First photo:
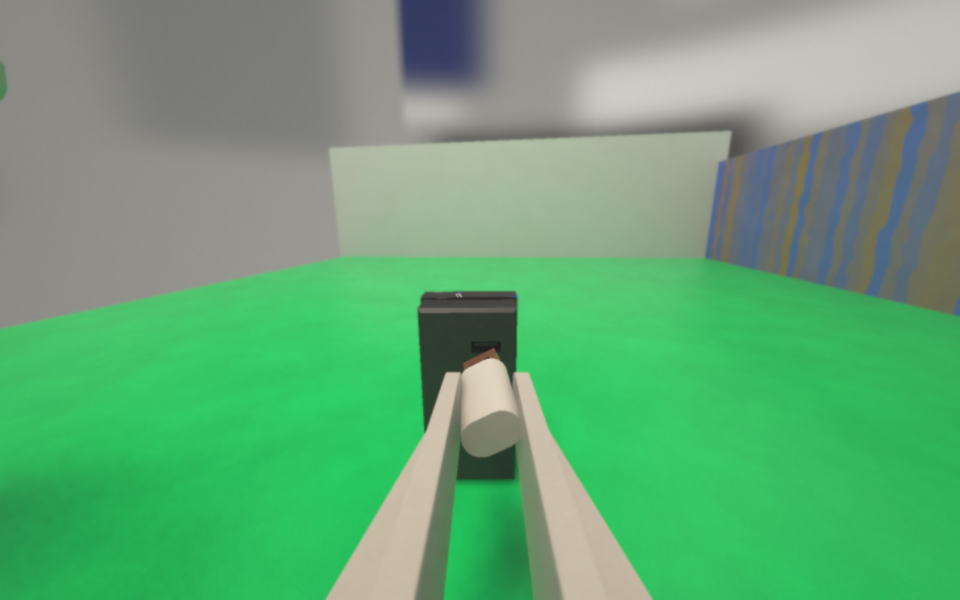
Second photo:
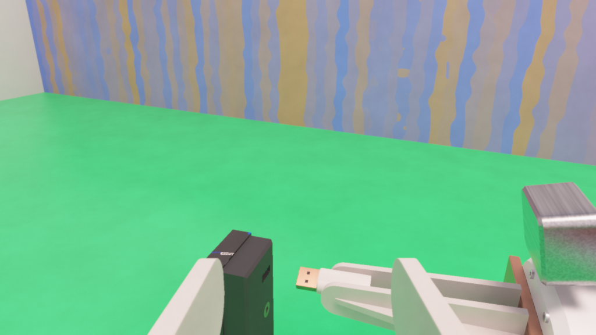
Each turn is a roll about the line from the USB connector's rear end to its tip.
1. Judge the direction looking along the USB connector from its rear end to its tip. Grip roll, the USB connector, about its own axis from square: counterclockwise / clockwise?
Counterclockwise
